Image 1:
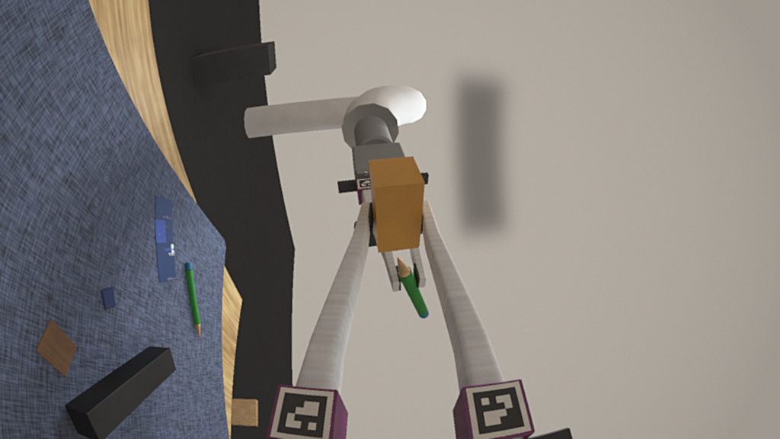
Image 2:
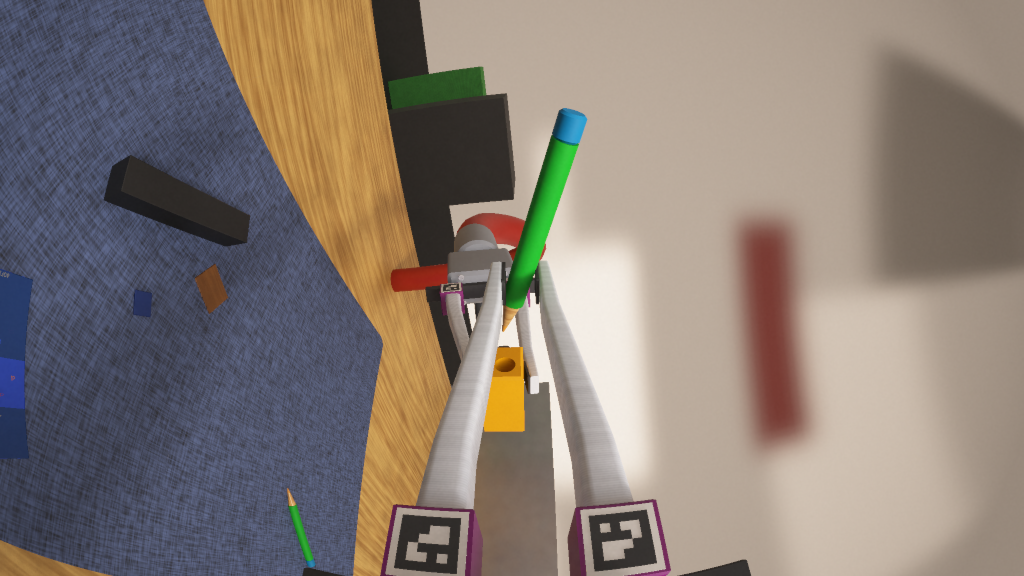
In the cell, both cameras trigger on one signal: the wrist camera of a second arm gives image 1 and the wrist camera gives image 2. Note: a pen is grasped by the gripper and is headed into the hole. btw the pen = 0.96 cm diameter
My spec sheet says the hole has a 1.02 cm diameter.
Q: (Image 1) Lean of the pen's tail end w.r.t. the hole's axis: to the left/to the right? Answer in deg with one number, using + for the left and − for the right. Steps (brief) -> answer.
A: Leading end at [397, 257]
50 mm back along its center line: [413, 291]
If it were straight, that would be at [397, 300]
The difference has a component of 16.2 px to the right
At about 1.33 px/mm, that's 16.2 / 1.33 = 12.2 mm
Its tail end leans asin(12.2 / 50) = 14° that way, so its leading end points to the left
Final answer: -14
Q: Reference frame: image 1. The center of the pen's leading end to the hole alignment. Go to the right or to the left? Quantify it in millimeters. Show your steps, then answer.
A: Leading end at [397, 257], hole at [398, 233]
Gap along the axis ≈ 21.3 mm
Pushed straight in, it lands at [398, 233]
Its miss has a component of 0.1 px to the right
Scale that way ≈ 1.77 px/mm
Offset = 0.1 / 1.77 = 0.1 mm
Final answer: left, 0.1 mm
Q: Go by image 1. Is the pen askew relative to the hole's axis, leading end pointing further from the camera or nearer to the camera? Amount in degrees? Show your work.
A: Leading end at [397, 257]
50 mm back along its center line: [413, 291]
If it were straight, that would be at [397, 300]
The difference has a component of 8.0 px further from the camera
At about 1.11 px/mm, that's 8.0 / 1.11 = 7.2 mm
Its tail end leans asin(7.2 / 50) = 8° that way, so its leading end points nearer to the camera
Final answer: nearer, 8°
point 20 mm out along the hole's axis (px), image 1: [397, 256]
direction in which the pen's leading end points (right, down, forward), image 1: [-0.26, -0.61, -0.75]
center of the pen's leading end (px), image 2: [503, 331]
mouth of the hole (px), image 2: [505, 364]
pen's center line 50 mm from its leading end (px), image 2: [532, 240]
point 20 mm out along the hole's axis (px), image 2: [503, 333]
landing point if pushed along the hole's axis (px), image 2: [505, 364]
